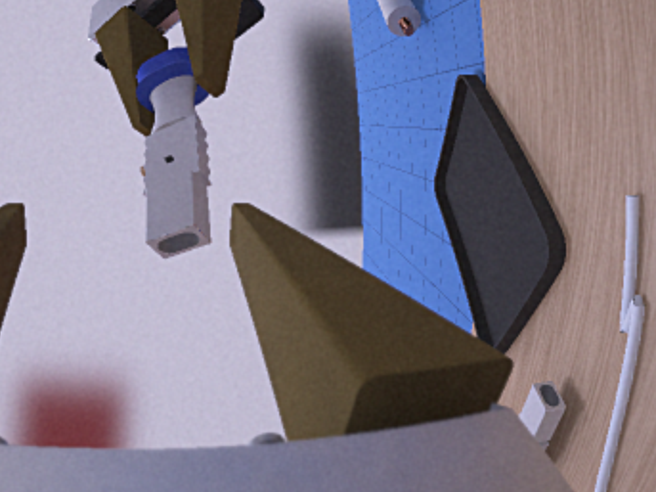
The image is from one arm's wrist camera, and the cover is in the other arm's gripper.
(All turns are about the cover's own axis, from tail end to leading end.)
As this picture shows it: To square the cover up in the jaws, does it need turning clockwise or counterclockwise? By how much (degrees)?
Counterclockwise, 12.9°
